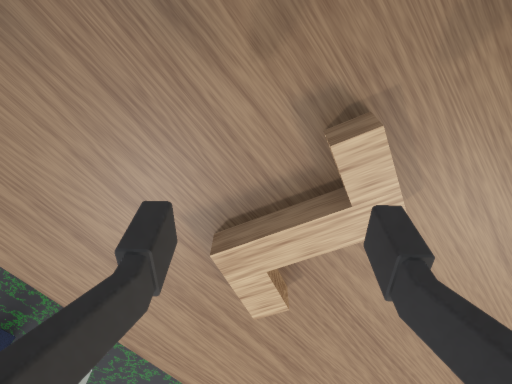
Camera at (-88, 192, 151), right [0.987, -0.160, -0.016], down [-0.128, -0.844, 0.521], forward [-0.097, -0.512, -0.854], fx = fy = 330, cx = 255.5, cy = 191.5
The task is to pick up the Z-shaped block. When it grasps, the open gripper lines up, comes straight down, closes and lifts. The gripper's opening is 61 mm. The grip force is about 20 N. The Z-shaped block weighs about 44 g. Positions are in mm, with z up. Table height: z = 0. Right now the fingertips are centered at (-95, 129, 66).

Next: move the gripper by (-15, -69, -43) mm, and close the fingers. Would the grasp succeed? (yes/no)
no

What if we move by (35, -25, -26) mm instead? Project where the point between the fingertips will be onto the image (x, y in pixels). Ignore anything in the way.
(360, 224)

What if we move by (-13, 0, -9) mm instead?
(232, 213)

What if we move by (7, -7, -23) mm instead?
(290, 201)

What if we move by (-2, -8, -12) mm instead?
(268, 222)

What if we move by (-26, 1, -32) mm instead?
(204, 182)

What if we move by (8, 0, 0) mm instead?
(295, 221)
